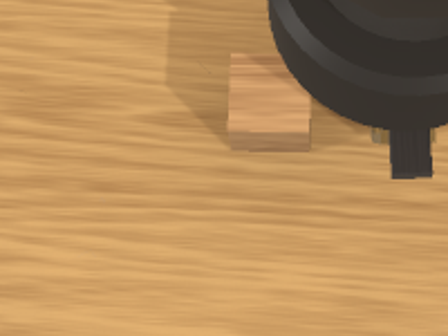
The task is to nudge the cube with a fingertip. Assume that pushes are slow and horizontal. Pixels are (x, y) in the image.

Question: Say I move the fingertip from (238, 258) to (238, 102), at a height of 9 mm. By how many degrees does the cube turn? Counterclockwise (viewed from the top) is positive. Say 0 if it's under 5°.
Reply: -55
